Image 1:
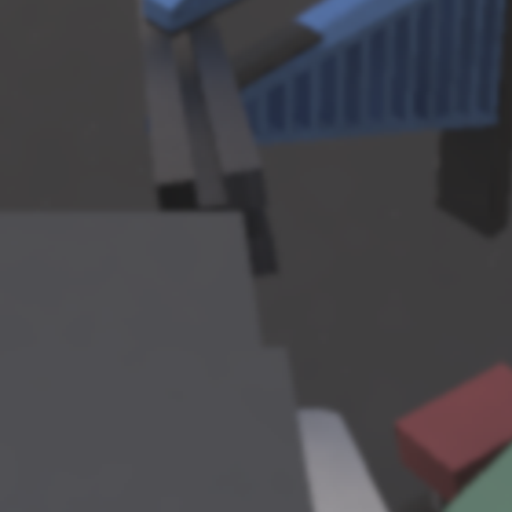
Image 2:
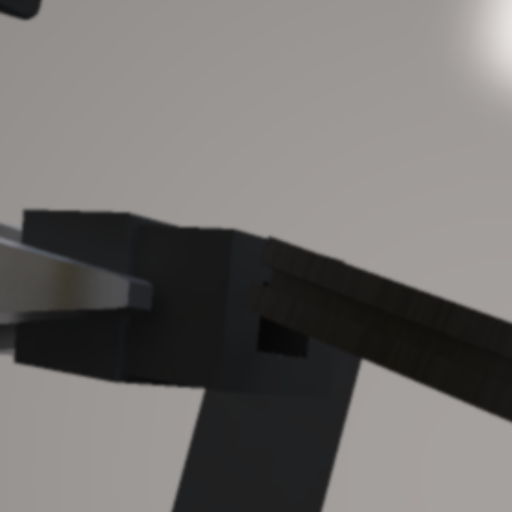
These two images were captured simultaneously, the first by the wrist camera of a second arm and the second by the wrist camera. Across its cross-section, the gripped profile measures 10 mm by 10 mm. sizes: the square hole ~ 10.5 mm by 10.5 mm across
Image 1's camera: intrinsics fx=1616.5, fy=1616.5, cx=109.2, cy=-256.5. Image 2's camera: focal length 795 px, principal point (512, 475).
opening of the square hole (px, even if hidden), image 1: (109, 328)
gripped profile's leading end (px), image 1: (217, 229)
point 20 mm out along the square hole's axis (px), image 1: (109, 209)
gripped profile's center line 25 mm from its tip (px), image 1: (201, 150)
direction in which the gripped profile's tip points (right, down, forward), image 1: [0.00, 0.04, -1.00]
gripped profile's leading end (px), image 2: (281, 284)
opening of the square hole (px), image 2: (285, 321)
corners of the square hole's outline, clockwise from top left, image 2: (263, 281), (313, 292), (306, 358), (256, 352)
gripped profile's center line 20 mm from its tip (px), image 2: (390, 327)
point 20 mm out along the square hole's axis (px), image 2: (388, 333)
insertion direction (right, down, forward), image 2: [-0.86, -0.18, 0.48]
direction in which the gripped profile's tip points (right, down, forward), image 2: [-0.81, -0.38, 0.45]
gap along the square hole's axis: 9 mm
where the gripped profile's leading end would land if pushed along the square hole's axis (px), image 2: (237, 280)
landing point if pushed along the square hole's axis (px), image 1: (223, 282)

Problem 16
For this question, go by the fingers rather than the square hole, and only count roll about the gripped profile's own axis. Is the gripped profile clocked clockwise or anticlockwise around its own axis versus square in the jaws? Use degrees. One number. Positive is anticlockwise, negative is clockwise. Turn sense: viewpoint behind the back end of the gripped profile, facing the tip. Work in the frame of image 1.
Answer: -7

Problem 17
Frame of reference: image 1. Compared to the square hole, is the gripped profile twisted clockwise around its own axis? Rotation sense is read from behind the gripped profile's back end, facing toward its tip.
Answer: yes

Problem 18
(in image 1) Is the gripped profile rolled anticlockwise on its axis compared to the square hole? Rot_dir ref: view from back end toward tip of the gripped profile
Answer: no

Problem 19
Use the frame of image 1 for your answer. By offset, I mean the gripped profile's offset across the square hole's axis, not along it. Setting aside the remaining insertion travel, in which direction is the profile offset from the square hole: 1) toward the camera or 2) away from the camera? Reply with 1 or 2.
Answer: 1

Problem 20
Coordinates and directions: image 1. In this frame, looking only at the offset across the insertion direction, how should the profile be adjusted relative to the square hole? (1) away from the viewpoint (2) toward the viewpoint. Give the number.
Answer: 1

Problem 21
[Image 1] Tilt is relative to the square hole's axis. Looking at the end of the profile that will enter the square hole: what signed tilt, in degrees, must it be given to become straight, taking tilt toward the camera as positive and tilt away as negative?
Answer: -12°
